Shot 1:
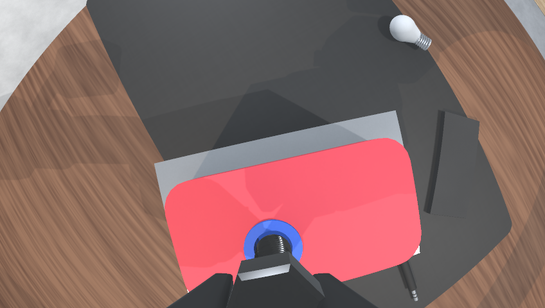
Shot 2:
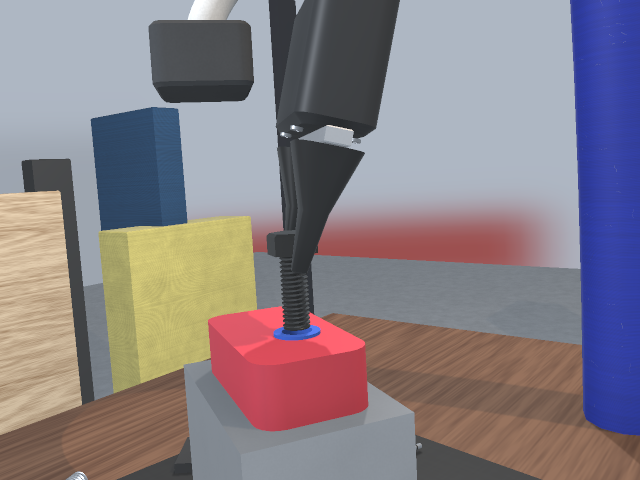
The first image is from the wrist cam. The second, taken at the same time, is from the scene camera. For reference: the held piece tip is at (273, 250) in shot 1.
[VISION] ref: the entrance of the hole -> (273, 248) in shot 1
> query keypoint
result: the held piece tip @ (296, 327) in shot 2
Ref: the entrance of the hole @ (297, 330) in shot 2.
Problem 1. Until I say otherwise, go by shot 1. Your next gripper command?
It's lined up and straight, so slide it straight in.
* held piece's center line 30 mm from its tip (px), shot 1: (273, 288)
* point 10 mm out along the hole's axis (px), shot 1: (273, 258)
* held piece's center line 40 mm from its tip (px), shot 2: (291, 234)
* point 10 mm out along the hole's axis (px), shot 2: (295, 307)
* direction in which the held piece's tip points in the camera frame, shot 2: [0.05, 0.99, 0.10]
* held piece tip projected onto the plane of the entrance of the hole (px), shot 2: (297, 330)
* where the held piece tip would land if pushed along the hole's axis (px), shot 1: (273, 249)
